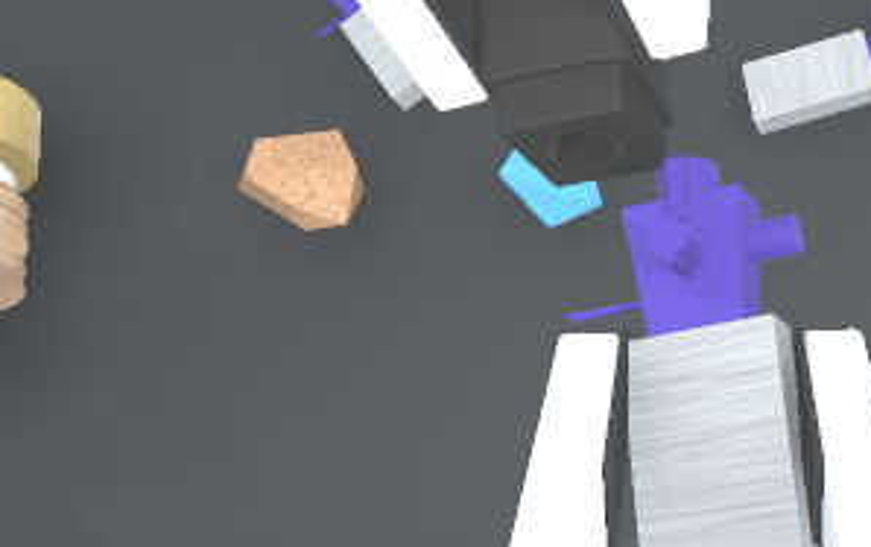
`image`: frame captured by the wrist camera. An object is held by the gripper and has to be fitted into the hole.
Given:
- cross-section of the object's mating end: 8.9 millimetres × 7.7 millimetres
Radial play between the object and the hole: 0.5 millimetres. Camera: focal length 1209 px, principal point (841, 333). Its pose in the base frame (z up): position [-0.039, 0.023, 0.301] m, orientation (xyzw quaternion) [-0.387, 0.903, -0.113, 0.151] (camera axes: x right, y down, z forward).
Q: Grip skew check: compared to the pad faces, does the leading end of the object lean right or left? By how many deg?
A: Left, 5°
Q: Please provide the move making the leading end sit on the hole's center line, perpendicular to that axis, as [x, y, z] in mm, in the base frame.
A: [6.9, 9.9, 2.8]
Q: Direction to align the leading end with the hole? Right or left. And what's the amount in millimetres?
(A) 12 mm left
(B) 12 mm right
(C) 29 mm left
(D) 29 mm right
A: A
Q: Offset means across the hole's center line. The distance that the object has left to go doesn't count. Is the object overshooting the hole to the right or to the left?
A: right
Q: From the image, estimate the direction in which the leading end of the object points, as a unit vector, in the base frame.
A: [0.82, -0.57, 0.11]
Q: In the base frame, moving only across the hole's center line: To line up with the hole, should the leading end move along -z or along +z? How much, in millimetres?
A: +z, 3 mm
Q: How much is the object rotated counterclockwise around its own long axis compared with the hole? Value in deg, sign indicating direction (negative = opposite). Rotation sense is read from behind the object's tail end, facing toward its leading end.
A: 3
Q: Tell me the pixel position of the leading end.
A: (686, 168)
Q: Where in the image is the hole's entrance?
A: (586, 151)
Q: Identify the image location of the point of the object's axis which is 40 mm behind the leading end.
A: (722, 481)
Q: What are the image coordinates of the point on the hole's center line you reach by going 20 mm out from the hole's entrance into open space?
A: (596, 300)
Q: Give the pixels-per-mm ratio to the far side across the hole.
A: 3.4
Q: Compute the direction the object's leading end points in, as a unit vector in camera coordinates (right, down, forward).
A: [-0.14, -0.96, 0.24]
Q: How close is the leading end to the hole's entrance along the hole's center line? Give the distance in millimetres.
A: 4 mm
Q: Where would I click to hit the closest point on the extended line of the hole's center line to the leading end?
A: (588, 177)
